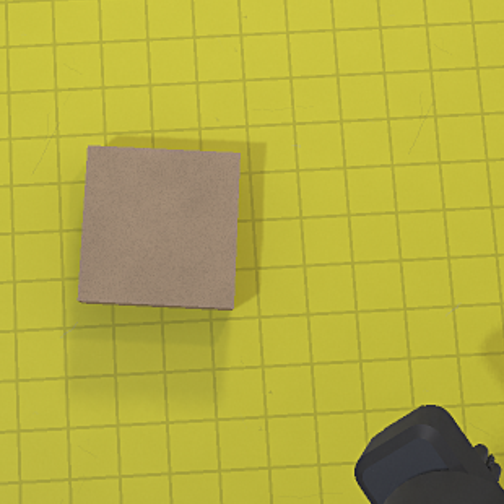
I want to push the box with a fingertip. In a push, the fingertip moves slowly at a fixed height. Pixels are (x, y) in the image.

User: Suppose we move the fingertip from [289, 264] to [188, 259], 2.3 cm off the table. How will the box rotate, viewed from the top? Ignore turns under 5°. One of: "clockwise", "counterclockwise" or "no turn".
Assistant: clockwise
